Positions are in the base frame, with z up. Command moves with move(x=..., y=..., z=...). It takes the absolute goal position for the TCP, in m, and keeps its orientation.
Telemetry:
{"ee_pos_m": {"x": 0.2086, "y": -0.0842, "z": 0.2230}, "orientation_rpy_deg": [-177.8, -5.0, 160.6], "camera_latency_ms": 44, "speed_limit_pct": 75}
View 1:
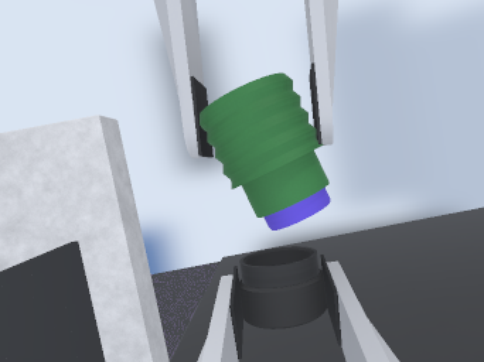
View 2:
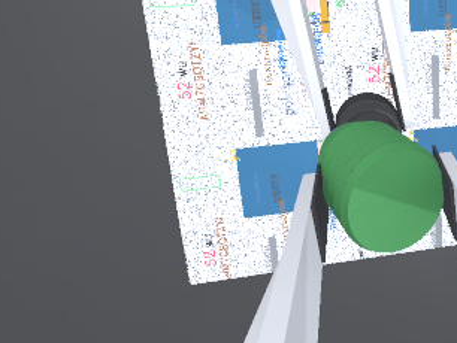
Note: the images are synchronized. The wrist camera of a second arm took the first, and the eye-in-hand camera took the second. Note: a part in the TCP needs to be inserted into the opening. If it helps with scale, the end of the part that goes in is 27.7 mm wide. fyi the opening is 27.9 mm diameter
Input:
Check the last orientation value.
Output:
[-177.8, -5.0, 160.6]
